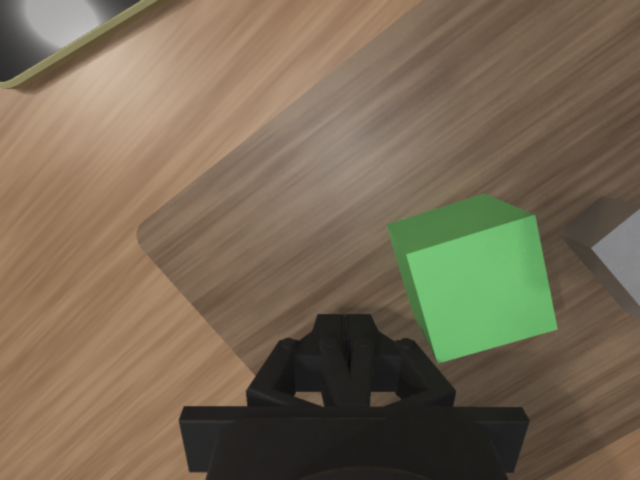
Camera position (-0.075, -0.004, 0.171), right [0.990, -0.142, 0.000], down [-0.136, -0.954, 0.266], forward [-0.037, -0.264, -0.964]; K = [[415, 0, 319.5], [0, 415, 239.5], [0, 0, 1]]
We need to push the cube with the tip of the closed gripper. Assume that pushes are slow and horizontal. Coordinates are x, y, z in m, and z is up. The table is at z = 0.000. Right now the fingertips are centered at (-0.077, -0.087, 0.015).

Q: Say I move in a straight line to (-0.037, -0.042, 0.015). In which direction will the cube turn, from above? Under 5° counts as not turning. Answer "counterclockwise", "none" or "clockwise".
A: clockwise

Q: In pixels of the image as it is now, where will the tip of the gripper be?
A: (432, 212)

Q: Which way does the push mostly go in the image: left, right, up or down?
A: up

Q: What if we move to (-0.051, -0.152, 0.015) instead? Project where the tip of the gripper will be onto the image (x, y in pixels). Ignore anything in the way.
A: (418, 451)

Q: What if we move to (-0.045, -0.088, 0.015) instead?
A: (421, 324)

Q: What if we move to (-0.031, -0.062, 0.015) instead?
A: (452, 259)

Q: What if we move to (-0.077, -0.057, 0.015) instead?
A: (333, 263)
